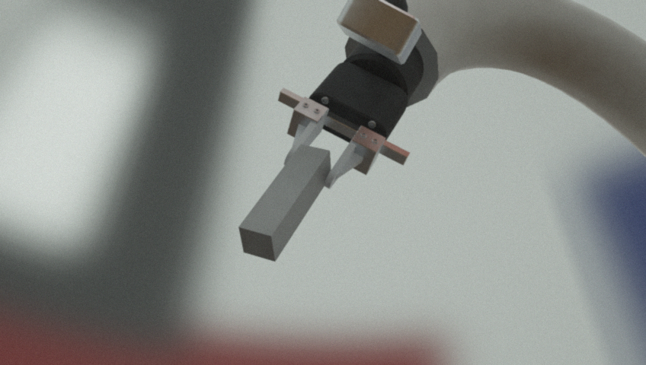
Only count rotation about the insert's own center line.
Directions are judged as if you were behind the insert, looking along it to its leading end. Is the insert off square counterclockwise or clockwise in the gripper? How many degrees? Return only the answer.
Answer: 19° clockwise

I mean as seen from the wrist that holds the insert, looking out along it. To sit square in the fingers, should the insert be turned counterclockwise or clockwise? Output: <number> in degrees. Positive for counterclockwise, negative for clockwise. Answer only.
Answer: +19
